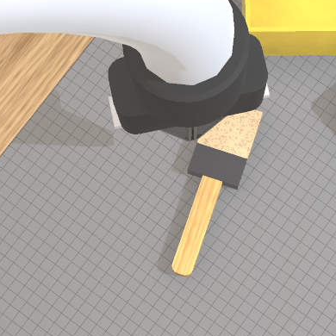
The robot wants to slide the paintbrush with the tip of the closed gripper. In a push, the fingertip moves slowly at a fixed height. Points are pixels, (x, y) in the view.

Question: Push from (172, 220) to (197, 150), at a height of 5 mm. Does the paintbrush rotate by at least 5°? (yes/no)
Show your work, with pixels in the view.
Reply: In the view, it goes mostly up.
The center of mass is at (214, 173).
The push's line passes left of the center of mass.
Pushing up, left of the center of mass, turns it clockwise.
Answer: yes
